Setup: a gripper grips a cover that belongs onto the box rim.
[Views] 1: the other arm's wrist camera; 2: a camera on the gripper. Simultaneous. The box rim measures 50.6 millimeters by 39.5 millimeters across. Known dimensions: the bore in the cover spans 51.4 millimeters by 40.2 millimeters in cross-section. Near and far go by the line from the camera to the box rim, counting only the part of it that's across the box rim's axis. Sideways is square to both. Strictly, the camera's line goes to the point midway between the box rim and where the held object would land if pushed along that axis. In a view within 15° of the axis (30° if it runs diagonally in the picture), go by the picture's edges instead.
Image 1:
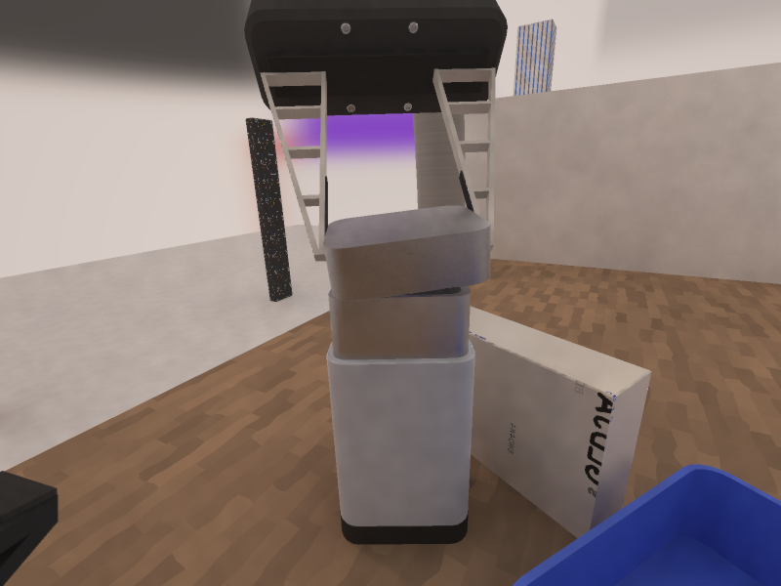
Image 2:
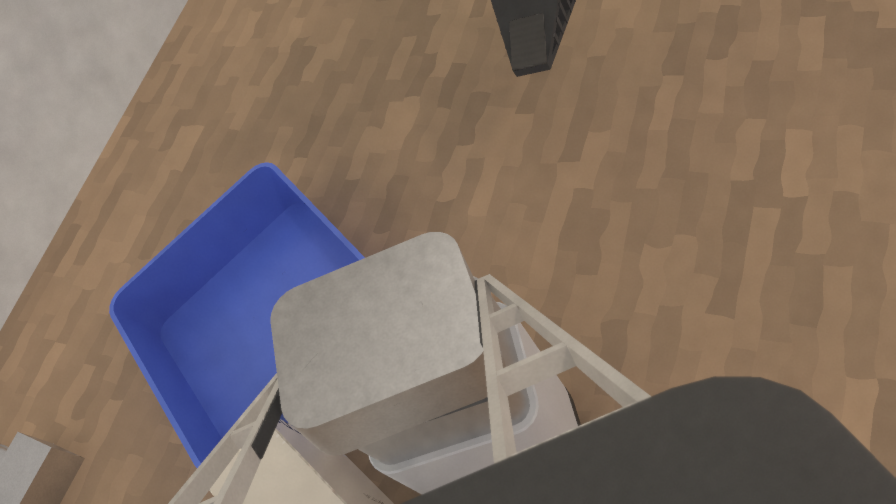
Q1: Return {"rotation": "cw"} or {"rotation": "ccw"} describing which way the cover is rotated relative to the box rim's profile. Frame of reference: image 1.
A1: {"rotation": "ccw"}
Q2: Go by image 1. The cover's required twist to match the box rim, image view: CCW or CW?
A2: CW
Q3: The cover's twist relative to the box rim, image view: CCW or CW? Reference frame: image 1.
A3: CCW
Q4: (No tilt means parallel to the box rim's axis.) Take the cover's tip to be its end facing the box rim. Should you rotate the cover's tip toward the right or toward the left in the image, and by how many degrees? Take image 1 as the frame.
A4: Toward the left, 4°
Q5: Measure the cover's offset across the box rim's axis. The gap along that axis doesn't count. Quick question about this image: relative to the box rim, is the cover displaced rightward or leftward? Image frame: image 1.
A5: It's displaced rightward.
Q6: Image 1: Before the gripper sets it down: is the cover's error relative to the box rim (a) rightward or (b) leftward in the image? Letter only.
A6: a
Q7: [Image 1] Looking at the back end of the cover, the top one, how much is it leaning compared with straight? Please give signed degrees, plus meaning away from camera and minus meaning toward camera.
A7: -6°
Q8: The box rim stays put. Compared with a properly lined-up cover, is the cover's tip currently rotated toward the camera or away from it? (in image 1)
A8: The tip is rotated 6° away from the camera.
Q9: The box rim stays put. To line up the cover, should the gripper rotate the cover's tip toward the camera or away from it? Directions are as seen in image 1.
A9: Rotate the tip 6° toward the camera.
